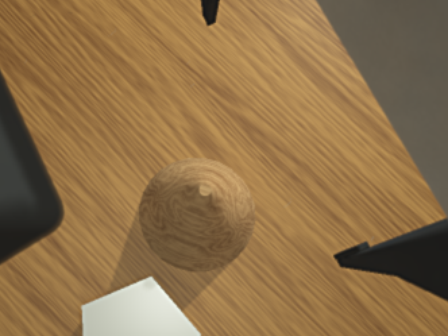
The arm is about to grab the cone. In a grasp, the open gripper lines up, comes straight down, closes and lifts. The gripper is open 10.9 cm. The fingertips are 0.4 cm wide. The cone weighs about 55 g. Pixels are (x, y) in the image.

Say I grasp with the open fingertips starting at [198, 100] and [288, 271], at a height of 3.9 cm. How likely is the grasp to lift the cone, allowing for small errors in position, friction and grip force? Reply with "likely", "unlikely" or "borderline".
unlikely
